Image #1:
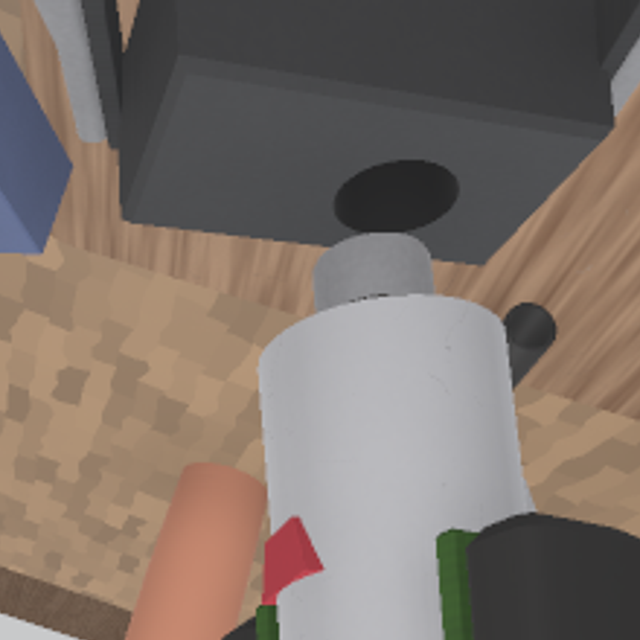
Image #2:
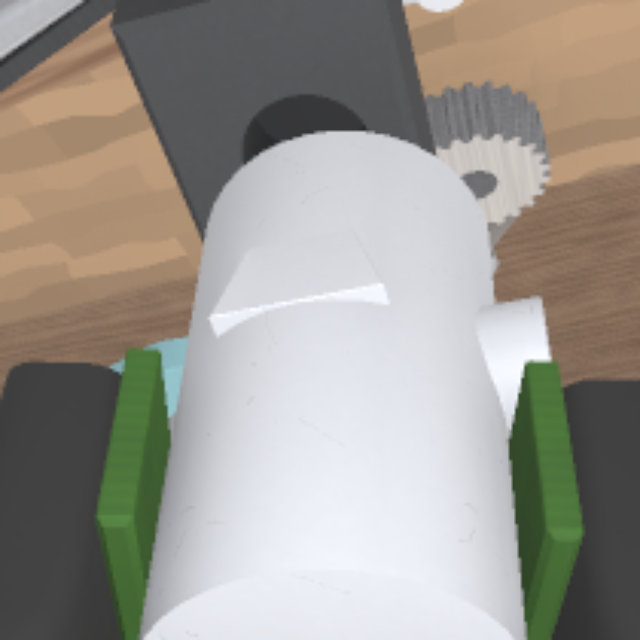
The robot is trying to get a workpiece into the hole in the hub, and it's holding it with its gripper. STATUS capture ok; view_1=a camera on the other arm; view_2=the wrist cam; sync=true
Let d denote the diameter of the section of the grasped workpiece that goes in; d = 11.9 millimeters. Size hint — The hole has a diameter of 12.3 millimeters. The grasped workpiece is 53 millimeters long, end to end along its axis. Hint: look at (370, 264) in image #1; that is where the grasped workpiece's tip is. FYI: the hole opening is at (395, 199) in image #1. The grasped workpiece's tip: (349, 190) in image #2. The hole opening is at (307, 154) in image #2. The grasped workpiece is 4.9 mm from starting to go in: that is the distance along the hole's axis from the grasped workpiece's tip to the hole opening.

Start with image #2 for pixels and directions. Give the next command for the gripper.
Move the workpiece 4.0 mm left. Then push it straight in.
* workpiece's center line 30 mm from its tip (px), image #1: (399, 552)
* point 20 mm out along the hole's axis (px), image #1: (410, 391)
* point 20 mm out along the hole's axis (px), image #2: (299, 295)
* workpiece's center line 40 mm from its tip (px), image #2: (337, 528)
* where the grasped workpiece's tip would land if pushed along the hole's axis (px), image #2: (349, 158)
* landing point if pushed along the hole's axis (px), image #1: (367, 219)
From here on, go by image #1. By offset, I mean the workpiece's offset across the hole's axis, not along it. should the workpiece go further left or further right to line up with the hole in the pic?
further right
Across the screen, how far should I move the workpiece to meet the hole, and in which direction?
2.9 mm to the right
